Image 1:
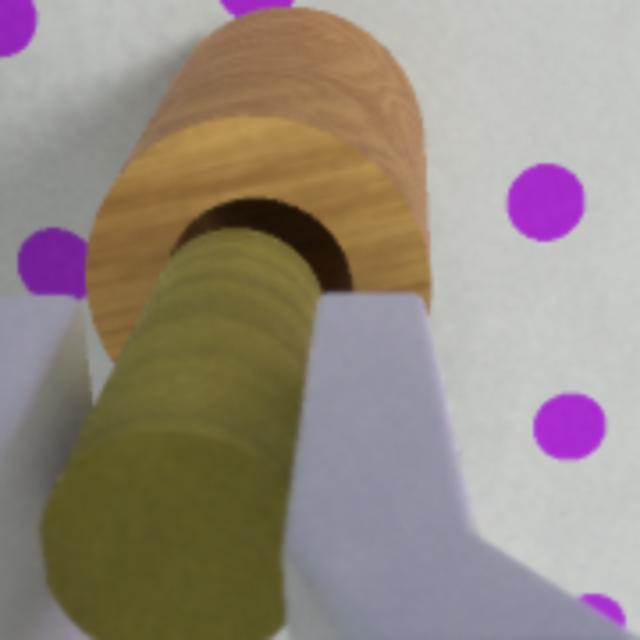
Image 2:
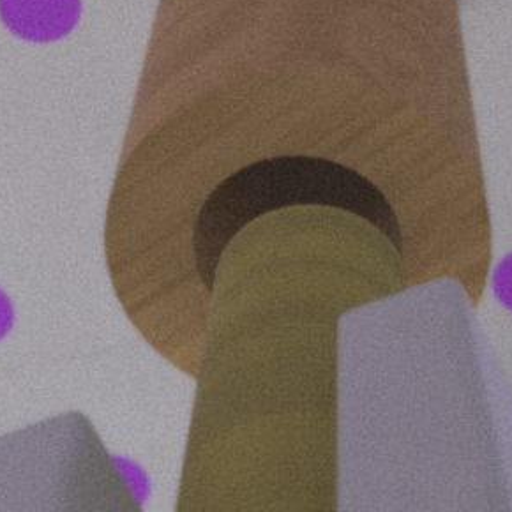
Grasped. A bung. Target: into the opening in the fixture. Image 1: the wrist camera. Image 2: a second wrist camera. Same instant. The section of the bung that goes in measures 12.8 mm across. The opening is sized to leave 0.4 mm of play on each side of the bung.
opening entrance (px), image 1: [259, 288]
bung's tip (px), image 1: [239, 310]
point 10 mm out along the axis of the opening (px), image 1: [248, 337]
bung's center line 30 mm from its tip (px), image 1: [189, 500]
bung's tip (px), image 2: [310, 287]
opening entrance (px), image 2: [297, 247]
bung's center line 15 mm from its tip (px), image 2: [304, 459]
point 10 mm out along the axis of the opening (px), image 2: [292, 346]
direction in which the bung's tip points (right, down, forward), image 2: [0.02, -0.34, 0.94]
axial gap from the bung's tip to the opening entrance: 4.8 mm
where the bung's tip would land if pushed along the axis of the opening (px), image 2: [312, 242]
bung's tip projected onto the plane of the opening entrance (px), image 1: [245, 288]
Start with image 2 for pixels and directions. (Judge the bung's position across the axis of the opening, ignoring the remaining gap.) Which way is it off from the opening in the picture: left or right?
Right
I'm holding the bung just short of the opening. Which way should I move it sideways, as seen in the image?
Left.
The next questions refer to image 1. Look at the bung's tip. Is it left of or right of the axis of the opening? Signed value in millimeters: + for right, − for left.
-1.0
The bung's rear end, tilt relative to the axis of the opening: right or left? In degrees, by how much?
0.0 degrees
